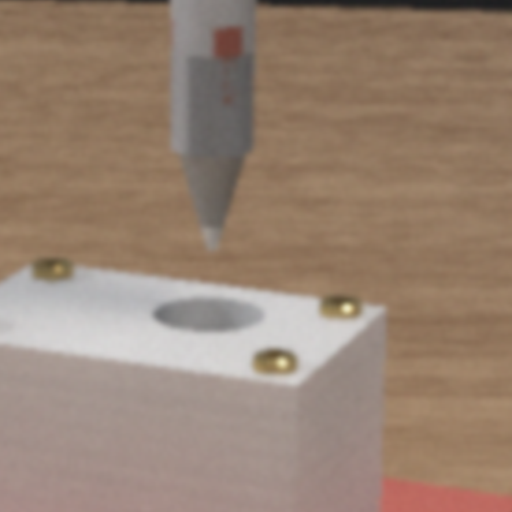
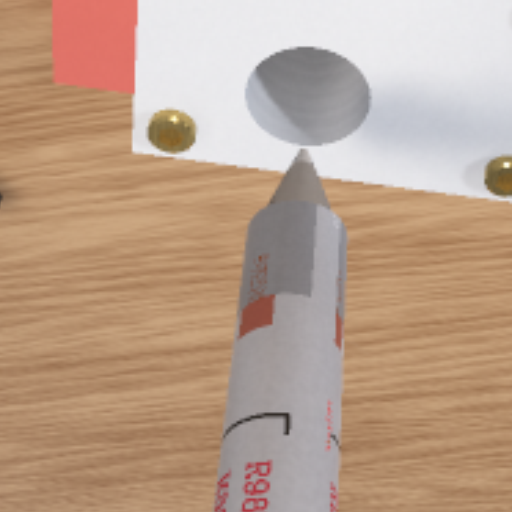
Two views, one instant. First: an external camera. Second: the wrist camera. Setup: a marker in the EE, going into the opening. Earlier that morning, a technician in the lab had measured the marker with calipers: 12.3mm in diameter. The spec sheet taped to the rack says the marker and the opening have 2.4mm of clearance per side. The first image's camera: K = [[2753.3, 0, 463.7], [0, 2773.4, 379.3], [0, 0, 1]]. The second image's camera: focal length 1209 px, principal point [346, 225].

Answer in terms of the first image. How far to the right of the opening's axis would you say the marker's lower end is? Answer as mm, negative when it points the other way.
0.3
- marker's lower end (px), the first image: [211, 250]
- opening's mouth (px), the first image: [209, 314]
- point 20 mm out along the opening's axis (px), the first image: [209, 185]
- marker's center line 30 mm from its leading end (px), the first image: [213, 52]
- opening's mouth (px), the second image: [308, 98]
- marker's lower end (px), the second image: [303, 151]
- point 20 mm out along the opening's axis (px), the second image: [300, 198]
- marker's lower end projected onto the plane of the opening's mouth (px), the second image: [307, 104]
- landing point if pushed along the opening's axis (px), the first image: [211, 312]
